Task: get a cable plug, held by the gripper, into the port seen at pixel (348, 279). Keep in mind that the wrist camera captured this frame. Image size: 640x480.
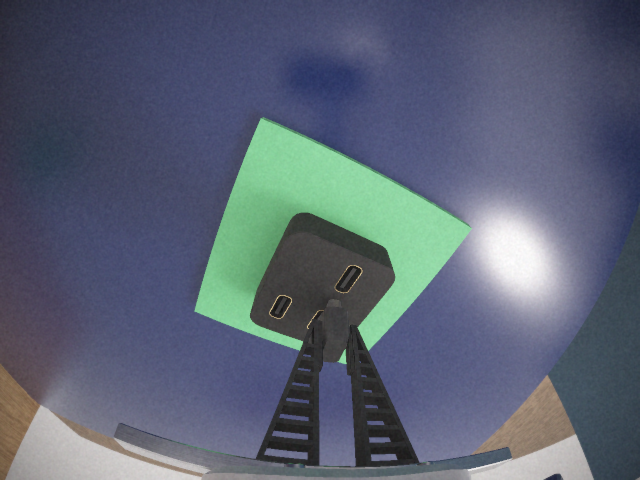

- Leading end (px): (331, 310)
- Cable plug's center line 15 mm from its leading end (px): (332, 335)
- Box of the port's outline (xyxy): [335, 265, 361, 292]
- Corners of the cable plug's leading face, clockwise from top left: (329, 298), (341, 300), (333, 321), (321, 319)
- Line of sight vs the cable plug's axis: 46 deg
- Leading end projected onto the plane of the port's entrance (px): (331, 307)
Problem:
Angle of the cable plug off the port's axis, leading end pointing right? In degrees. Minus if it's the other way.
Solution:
-1
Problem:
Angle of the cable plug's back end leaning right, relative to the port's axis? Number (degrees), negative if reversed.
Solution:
+1
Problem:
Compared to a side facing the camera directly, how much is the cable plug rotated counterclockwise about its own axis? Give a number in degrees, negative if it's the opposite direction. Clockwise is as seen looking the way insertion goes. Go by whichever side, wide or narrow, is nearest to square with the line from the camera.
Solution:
-17
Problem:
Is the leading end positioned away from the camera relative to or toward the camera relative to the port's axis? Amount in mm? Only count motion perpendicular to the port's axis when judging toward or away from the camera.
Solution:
Away, 16.4 mm
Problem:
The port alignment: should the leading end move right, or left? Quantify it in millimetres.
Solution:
Right, 8.3 mm
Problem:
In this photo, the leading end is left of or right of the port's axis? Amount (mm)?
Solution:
Left, 8.3 mm
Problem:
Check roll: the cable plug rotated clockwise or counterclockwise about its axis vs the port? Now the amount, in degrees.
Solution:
Counterclockwise, 13 deg
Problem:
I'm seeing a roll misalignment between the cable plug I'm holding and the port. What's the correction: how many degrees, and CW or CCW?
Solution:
13° CW
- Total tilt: 2 deg
